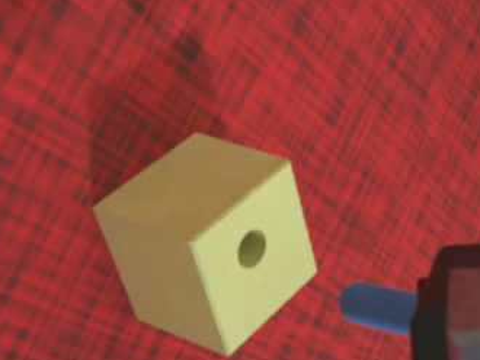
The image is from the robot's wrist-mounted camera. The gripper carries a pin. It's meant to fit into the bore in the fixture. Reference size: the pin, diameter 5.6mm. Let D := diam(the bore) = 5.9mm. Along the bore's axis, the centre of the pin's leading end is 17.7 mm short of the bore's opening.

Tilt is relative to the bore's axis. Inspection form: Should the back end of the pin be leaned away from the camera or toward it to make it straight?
The back end should be leaned 5° away from the camera.

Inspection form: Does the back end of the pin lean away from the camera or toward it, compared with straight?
The back end leans 5° toward the camera.

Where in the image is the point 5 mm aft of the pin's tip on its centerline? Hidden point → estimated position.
(373, 305)

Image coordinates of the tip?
(343, 299)

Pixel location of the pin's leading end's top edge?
(346, 289)

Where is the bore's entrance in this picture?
(252, 249)

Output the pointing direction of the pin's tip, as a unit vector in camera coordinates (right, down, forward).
[-0.85, -0.14, 0.50]

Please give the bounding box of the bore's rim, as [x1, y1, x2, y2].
[237, 229, 266, 268]

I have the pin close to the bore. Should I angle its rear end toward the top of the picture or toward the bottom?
Bottom

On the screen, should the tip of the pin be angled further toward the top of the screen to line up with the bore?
Yes

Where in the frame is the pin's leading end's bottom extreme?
(341, 308)

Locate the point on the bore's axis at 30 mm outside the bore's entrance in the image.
(426, 309)

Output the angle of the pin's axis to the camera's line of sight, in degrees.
52 degrees

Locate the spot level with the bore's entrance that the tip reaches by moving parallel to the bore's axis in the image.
(245, 263)

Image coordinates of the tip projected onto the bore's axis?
(350, 283)
